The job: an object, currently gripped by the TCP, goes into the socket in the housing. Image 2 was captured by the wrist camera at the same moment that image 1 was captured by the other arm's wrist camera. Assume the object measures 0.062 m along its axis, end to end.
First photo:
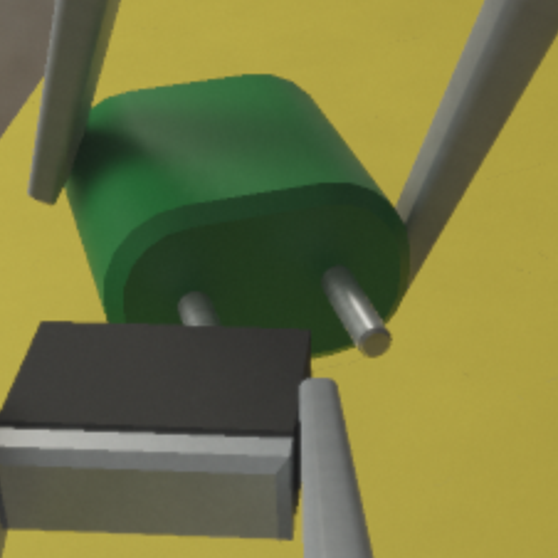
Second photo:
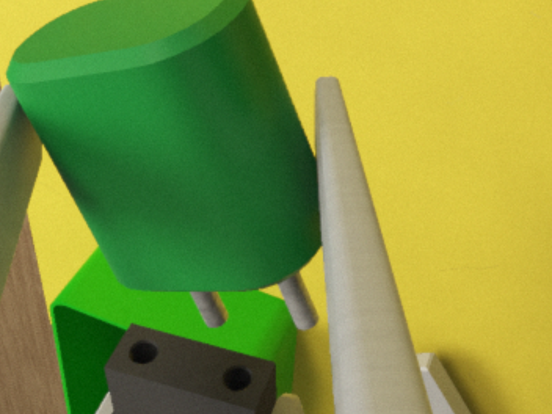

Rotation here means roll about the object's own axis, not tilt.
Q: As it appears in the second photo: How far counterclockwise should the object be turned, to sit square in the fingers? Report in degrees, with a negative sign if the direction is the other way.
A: 24
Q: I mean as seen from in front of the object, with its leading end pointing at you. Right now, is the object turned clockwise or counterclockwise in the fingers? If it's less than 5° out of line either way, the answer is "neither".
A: counterclockwise
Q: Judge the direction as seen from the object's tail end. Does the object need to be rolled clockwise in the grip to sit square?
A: no
